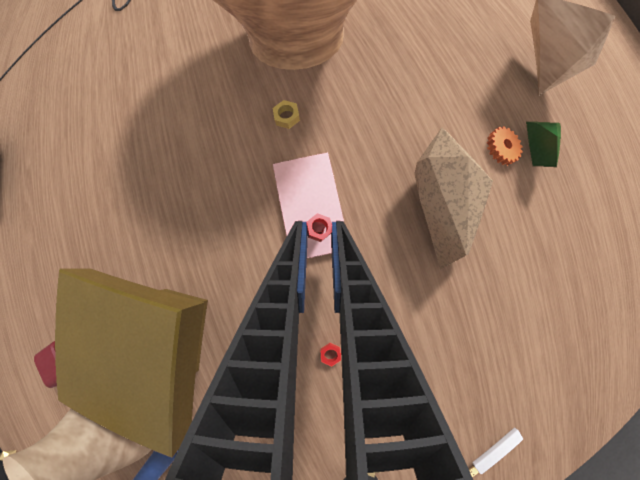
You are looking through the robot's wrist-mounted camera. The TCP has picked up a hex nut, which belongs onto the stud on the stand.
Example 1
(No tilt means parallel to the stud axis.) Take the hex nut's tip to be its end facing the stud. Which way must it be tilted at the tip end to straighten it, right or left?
right
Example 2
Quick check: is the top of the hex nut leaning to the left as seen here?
No.
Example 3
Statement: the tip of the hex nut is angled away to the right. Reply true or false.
false
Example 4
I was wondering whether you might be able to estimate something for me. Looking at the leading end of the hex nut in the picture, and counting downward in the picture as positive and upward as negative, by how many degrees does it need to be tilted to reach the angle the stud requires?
-9°
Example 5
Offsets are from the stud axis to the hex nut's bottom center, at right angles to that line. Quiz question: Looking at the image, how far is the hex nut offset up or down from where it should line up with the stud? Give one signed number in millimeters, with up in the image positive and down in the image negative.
-2 mm
